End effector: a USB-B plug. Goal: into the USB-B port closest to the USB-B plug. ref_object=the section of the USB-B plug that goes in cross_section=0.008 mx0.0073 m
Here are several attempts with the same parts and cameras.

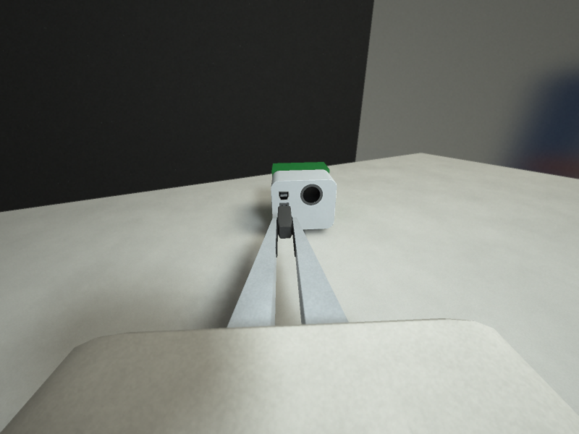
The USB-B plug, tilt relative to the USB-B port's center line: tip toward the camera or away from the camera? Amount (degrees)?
0°

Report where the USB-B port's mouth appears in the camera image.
(283, 195)

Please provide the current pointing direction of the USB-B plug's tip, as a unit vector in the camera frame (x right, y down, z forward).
[-0.04, -0.45, 0.89]

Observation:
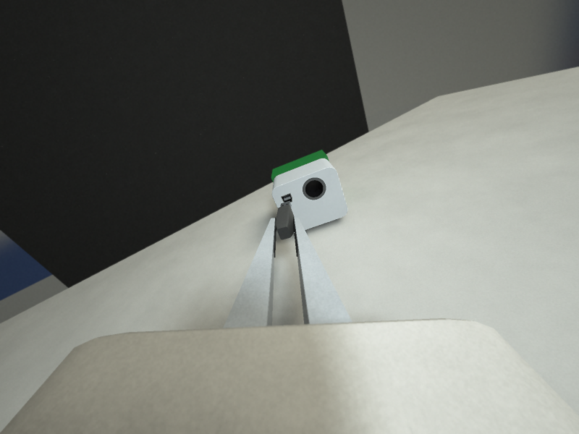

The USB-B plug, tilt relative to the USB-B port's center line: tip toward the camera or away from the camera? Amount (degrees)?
1° toward

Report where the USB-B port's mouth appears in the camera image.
(287, 198)

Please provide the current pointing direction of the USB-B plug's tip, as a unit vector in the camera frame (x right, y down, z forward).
[0.03, -0.47, 0.88]

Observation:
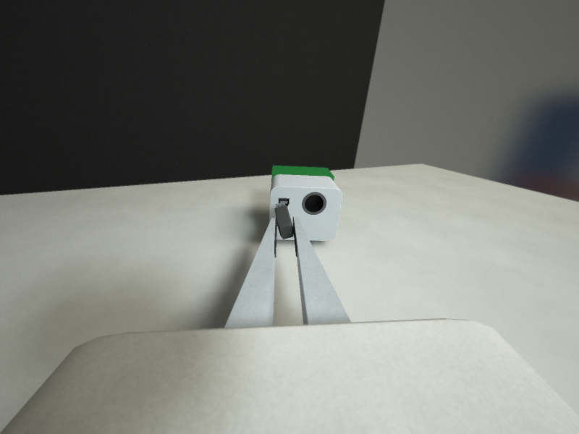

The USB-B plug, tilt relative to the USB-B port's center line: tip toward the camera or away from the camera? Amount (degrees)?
0°

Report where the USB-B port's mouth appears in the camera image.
(283, 202)

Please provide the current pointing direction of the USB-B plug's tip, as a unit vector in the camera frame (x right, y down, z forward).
[-0.13, -0.44, 0.89]

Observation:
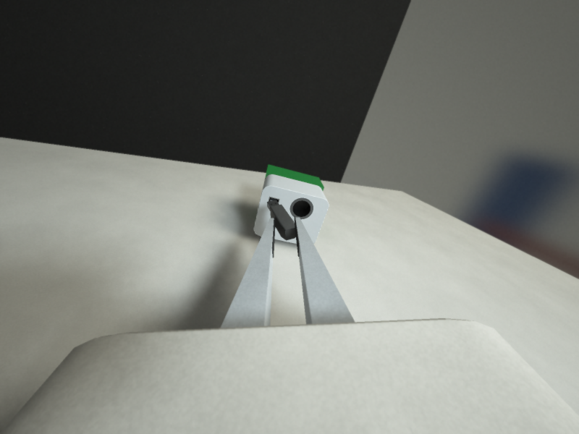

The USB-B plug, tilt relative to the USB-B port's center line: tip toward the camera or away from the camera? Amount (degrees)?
4° toward

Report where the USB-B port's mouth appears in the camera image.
(273, 202)

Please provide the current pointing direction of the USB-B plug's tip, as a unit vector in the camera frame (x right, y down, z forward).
[-0.36, -0.51, 0.78]

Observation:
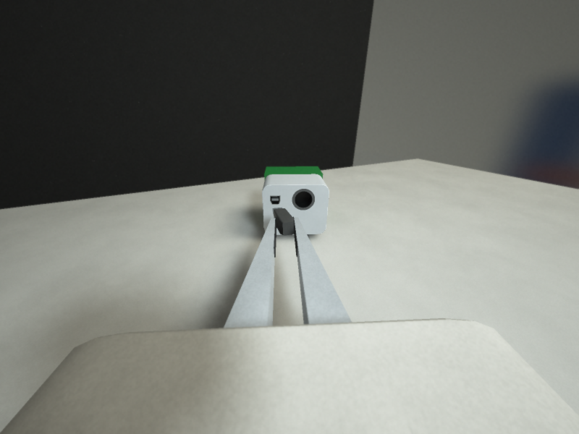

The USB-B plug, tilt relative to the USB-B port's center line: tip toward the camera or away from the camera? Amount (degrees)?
10° away

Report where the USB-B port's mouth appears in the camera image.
(275, 200)

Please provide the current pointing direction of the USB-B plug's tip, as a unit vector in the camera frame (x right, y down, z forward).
[-0.22, -0.28, 0.93]

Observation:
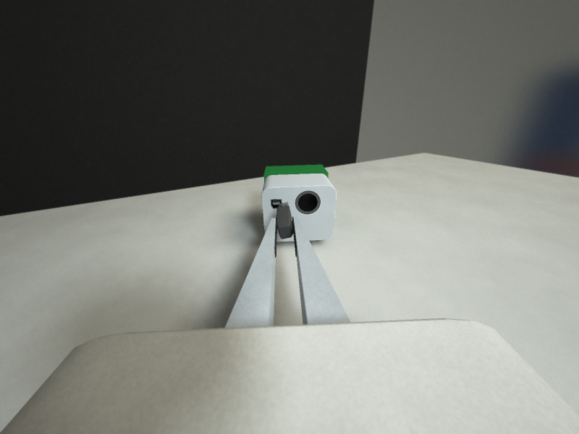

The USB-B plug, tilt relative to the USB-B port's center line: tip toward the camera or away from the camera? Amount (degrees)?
0°

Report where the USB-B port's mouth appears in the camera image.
(276, 203)

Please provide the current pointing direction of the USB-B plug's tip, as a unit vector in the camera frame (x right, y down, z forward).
[-0.04, -0.45, 0.89]
